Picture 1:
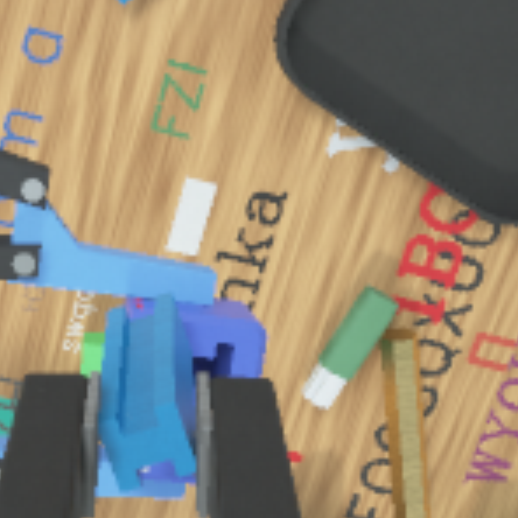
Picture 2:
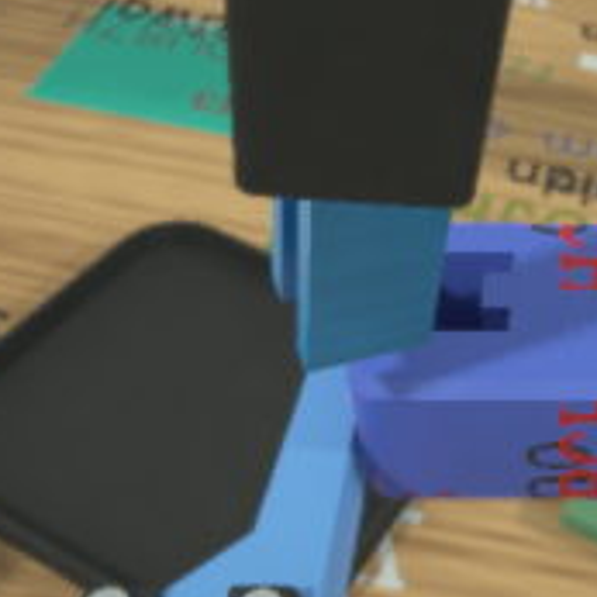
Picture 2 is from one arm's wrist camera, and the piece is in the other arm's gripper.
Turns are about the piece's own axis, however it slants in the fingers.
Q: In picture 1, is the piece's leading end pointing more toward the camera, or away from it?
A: away
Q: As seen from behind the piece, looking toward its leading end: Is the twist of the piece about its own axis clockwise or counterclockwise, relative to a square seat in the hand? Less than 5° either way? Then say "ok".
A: counterclockwise
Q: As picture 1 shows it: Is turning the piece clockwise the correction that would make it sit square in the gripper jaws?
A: yes
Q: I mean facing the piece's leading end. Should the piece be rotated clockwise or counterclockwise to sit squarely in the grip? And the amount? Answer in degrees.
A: 19° counterclockwise
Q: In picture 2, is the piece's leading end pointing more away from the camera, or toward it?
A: away
